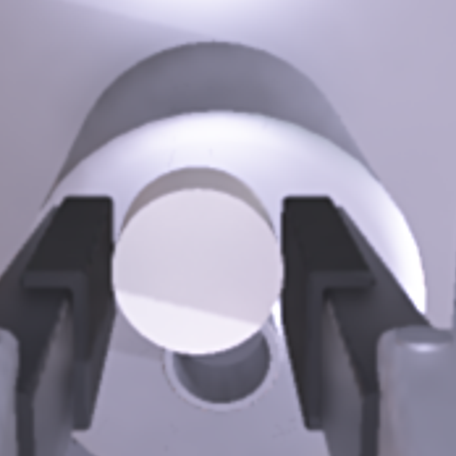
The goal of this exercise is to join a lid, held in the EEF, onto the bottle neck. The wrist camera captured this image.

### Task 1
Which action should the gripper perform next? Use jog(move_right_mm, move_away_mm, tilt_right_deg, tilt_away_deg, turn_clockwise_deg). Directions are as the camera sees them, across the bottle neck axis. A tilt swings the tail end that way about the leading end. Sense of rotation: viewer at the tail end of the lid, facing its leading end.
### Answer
jog(2.9, 18.4, 0, 3, 0)
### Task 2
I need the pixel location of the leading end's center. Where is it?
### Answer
[197, 241]
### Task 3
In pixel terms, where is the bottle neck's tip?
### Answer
[221, 358]
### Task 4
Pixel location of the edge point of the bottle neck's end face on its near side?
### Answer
[219, 302]
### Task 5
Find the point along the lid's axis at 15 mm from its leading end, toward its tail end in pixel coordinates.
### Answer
[197, 269]
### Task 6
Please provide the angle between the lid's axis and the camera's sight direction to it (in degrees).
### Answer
14°
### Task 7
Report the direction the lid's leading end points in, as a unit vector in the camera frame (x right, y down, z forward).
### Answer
[0.00, -0.27, 0.96]
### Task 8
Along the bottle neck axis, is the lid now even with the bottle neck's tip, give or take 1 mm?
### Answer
yes
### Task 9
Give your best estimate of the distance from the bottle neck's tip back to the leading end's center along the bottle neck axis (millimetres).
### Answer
1 mm
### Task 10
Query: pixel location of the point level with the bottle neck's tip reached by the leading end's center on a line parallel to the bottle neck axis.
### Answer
[197, 240]
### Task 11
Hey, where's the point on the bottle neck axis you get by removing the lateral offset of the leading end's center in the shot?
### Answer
[221, 360]
